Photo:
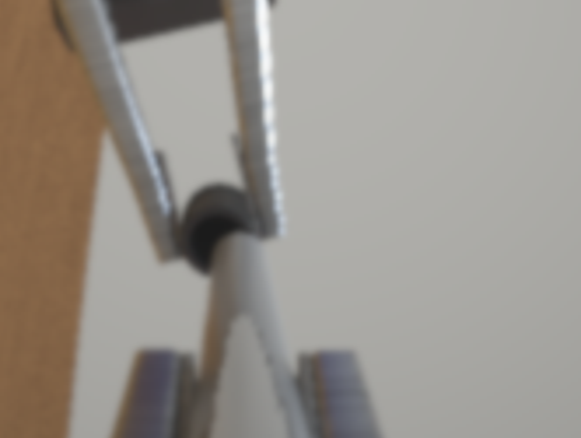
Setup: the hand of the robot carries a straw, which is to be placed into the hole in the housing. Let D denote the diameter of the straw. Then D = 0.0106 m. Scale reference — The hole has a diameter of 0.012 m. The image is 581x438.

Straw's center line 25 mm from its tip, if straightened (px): [241, 289]
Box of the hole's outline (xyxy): [189, 214, 246, 270]
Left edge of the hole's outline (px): [188, 242]
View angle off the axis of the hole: 10 deg
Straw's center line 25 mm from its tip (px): [241, 289]
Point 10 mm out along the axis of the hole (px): [216, 251]
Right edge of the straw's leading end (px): [268, 260]
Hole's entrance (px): [217, 242]
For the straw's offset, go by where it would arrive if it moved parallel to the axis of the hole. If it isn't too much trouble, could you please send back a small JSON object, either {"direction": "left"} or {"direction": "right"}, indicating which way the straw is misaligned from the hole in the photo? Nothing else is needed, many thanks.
{"direction": "right"}
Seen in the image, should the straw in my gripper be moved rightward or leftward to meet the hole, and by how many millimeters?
Leftward, 4.6 mm
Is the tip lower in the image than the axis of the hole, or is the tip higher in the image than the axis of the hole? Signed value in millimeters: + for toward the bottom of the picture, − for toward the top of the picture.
+0.9
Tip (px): [240, 260]
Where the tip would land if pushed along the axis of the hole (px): [239, 246]
